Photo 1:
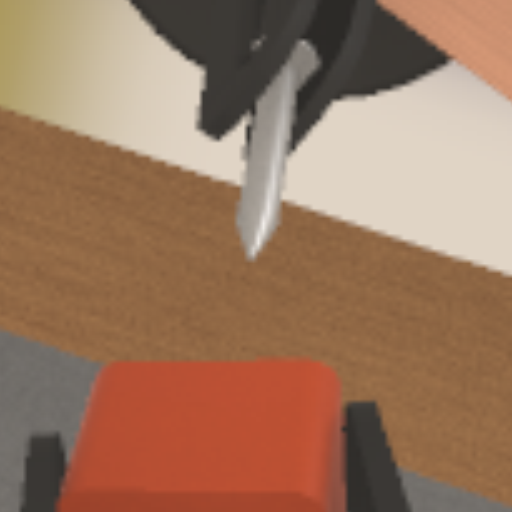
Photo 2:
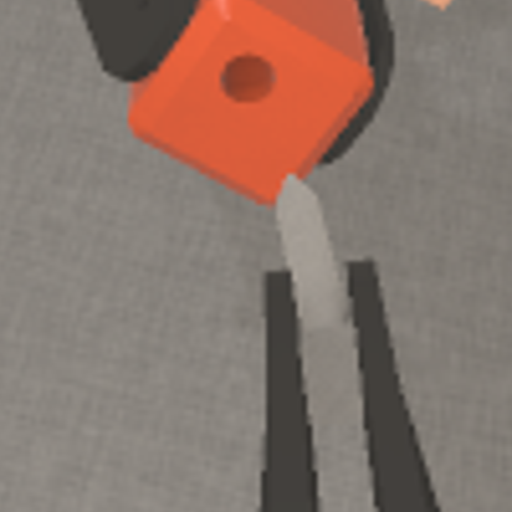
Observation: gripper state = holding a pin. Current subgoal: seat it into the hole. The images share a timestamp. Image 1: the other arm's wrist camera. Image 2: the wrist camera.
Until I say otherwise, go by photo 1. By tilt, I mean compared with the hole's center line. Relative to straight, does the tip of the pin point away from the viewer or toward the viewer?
away
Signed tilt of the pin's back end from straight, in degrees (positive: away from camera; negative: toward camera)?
-5°
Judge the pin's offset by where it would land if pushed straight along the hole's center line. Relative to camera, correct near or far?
Far
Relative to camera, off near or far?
Near
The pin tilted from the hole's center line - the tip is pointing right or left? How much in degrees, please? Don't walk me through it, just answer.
1° right
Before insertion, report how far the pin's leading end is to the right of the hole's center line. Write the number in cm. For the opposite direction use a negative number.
-0.3
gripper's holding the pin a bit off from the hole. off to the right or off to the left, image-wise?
to the left
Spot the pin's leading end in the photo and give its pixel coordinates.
(251, 257)
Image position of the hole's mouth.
(251, 414)
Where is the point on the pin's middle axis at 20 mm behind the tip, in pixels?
(267, 154)
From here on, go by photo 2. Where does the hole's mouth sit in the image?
(248, 79)
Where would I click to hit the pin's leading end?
(290, 176)
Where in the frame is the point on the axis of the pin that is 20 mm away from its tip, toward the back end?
(312, 270)
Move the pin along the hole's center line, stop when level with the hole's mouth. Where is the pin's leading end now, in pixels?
(279, 68)
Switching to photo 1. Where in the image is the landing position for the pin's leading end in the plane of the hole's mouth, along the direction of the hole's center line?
(225, 386)
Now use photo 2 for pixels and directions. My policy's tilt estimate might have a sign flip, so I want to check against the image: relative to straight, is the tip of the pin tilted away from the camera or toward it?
The tip is tilted away from the camera.
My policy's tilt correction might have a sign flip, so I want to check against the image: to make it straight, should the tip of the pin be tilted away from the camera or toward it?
The tip should be tilted toward the camera.
